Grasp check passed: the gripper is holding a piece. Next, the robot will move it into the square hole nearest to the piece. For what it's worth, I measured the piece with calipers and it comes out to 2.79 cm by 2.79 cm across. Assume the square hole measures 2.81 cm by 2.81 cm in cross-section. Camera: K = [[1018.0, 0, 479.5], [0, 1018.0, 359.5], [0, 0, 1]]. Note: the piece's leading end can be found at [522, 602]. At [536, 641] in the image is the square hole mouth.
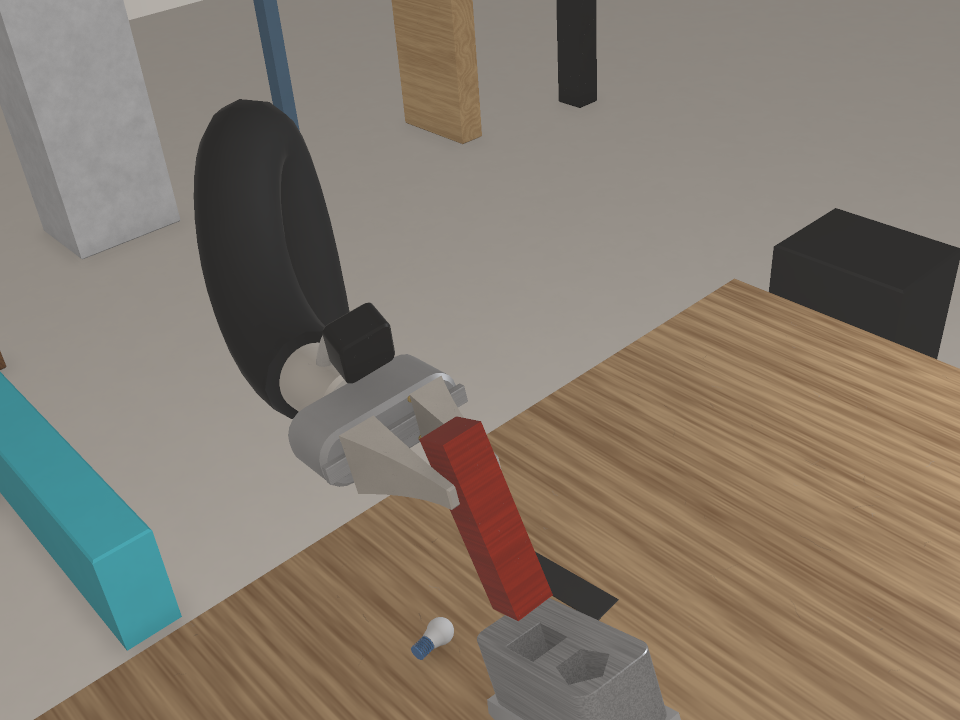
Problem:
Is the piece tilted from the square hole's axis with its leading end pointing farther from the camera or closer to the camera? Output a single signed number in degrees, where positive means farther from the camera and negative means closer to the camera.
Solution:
-0.7
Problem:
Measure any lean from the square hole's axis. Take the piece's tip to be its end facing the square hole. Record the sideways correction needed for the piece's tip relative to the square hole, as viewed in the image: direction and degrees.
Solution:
Left, 4.6°
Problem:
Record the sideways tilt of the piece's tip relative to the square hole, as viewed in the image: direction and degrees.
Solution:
Right, 4.6°
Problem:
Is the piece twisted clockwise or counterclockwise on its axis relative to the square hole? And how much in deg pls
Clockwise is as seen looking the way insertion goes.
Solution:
Clockwise, 1.1°
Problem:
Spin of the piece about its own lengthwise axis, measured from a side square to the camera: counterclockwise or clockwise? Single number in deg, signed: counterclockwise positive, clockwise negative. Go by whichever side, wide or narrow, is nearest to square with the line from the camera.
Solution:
24.7
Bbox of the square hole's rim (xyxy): [505, 622, 567, 661]
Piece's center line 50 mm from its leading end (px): [493, 533]
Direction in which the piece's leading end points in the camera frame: [0.36, 0.89, 0.28]
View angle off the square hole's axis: 57.3°
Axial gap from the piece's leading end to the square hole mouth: 28.3 mm
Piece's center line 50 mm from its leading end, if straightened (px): [499, 531]
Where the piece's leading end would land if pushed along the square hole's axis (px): [535, 640]
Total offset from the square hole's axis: 1.3 mm
